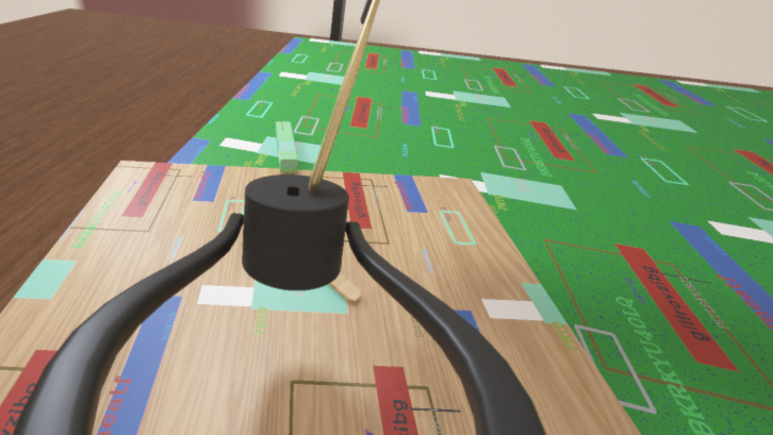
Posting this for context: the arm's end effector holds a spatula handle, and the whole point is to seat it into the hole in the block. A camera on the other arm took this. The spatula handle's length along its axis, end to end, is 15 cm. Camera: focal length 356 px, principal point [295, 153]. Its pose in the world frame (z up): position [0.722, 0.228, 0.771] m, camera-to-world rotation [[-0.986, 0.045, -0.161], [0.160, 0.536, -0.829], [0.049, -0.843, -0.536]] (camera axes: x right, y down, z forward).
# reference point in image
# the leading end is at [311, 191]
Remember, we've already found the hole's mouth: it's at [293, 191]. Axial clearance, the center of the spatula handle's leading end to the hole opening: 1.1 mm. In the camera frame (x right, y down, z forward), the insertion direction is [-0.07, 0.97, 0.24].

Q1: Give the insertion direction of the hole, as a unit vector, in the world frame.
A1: [0.08, 0.31, -0.95]
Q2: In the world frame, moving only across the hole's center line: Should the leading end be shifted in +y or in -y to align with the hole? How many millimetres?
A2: 2.8 mm -y
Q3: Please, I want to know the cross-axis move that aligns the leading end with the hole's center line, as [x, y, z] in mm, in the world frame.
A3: [8.4, -2.8, -0.2]
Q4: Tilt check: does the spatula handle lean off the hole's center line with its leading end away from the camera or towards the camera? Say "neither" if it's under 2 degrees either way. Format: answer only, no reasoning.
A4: Towards
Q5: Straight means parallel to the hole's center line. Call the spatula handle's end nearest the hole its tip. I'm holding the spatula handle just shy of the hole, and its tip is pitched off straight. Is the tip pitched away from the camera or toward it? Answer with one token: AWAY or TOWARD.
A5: TOWARD
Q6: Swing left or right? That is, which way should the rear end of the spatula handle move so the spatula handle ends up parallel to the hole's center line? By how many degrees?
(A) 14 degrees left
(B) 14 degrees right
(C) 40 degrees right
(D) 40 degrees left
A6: A
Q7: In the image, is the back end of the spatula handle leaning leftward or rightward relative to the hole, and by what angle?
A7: Rightward, 14°
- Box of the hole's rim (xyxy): [286, 186, 299, 196]
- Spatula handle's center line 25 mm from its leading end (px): [328, 140]
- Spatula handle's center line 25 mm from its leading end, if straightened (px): [316, 139]
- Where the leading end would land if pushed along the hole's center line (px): [311, 193]
